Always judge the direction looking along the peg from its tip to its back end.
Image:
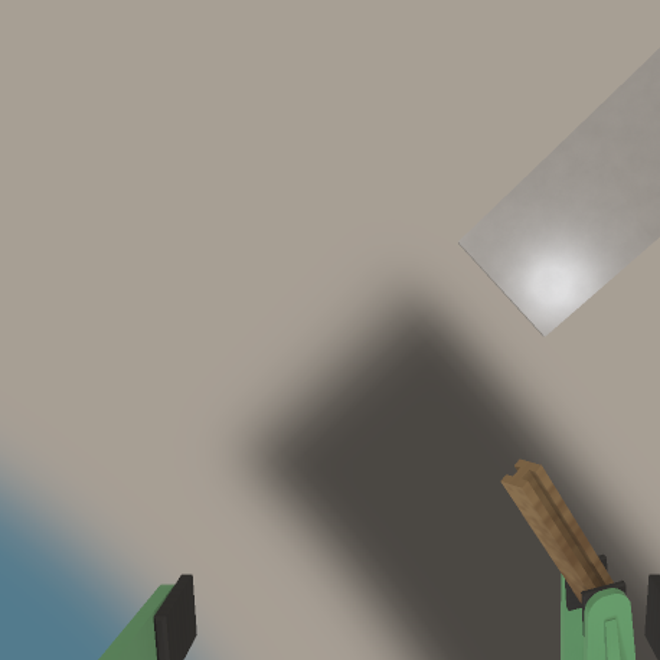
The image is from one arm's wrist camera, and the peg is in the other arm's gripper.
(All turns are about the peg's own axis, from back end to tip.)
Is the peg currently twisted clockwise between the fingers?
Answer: no

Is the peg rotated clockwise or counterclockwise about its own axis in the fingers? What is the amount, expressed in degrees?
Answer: 26° counterclockwise
